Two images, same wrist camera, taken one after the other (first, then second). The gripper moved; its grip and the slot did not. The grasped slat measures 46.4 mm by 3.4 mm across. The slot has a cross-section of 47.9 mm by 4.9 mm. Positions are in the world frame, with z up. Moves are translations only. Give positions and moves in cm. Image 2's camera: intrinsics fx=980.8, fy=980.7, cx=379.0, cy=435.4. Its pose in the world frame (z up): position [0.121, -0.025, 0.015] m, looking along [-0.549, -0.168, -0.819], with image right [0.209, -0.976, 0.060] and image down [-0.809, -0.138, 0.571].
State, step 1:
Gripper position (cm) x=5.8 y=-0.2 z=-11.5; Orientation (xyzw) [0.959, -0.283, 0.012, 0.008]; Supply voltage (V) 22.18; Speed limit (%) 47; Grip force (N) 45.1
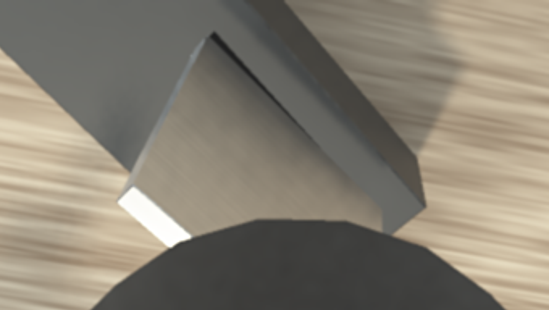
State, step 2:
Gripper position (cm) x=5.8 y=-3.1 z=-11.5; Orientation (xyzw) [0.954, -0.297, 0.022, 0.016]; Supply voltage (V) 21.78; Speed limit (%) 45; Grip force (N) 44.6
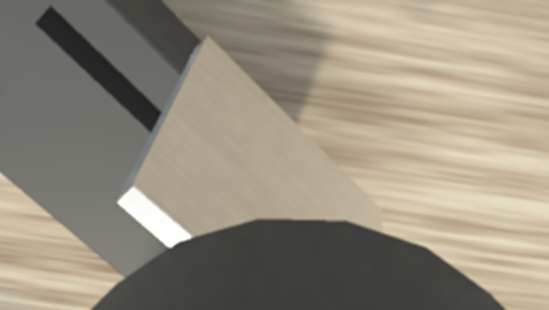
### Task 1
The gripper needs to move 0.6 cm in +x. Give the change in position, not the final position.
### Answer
x=0.6 y=0.0 z=0.0
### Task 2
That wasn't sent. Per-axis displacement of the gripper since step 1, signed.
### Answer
x=0.0 y=-2.9 z=0.0
